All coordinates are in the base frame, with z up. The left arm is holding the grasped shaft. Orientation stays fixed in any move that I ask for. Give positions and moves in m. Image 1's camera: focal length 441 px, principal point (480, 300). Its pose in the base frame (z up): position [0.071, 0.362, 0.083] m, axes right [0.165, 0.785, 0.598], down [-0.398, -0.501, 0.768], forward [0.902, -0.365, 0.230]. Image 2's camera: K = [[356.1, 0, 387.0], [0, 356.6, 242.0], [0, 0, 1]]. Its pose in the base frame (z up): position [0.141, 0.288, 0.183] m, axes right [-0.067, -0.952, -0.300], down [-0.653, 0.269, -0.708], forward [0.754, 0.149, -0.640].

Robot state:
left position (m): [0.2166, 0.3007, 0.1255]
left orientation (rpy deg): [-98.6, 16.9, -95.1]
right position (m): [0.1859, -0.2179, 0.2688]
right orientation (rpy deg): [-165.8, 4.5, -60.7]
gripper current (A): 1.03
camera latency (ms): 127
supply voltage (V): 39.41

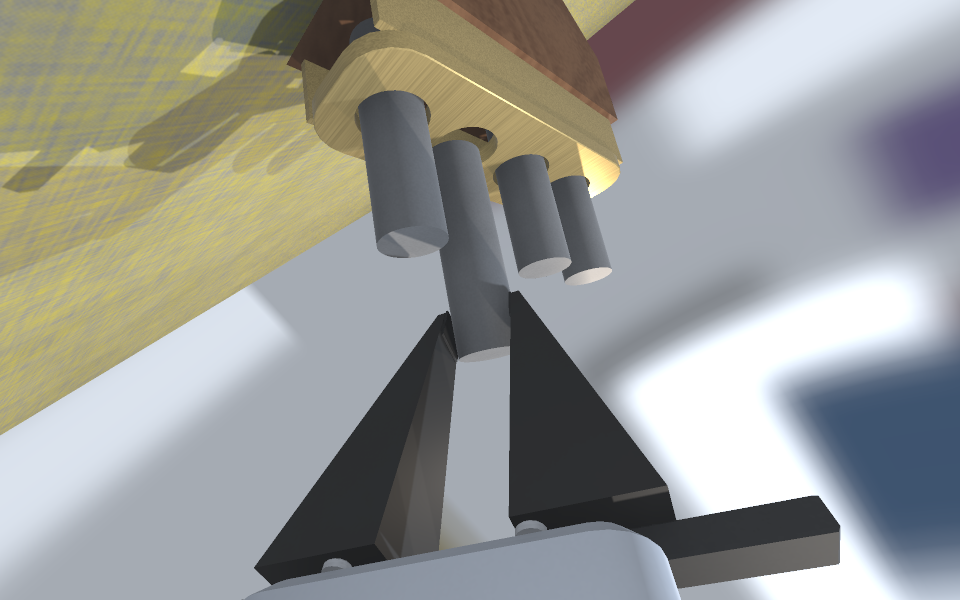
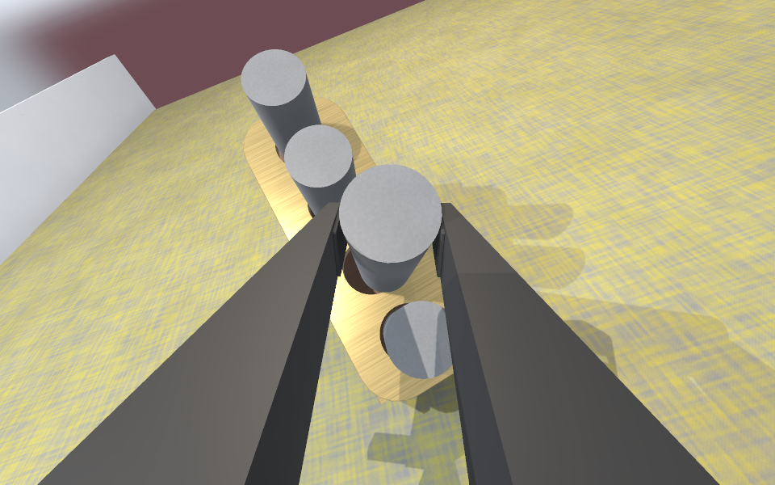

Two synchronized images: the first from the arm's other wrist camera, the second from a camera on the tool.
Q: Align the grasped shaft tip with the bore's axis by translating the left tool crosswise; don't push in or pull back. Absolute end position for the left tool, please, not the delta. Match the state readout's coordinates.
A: [0.2177, 0.3065, 0.1280]
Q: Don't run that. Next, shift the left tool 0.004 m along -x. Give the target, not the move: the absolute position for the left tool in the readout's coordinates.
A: [0.2126, 0.3007, 0.1255]
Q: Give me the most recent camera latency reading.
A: 127 ms
